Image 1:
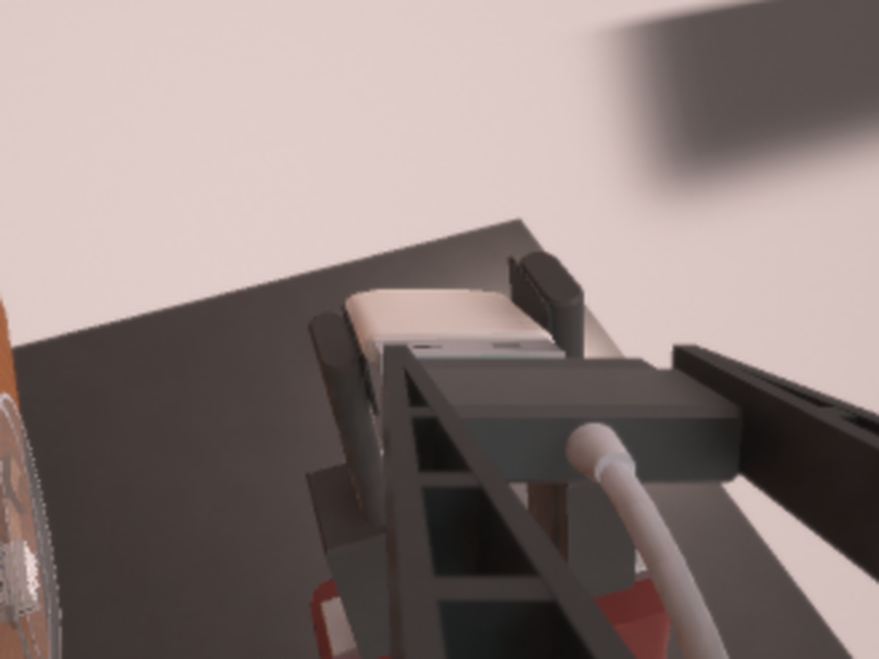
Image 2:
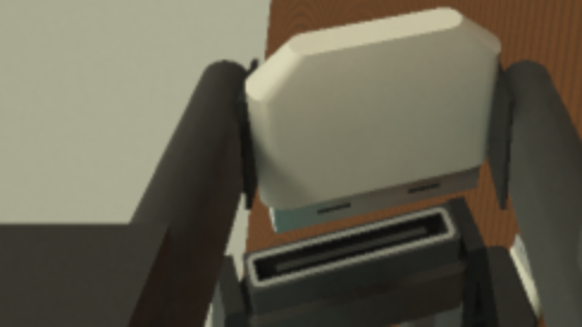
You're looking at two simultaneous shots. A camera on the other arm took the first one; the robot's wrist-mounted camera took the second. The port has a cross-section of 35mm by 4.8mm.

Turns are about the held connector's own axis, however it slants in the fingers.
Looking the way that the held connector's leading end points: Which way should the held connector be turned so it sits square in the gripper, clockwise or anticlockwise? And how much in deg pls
Clockwise, 16.7°

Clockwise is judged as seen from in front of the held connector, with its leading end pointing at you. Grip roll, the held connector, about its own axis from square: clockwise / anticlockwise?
Clockwise
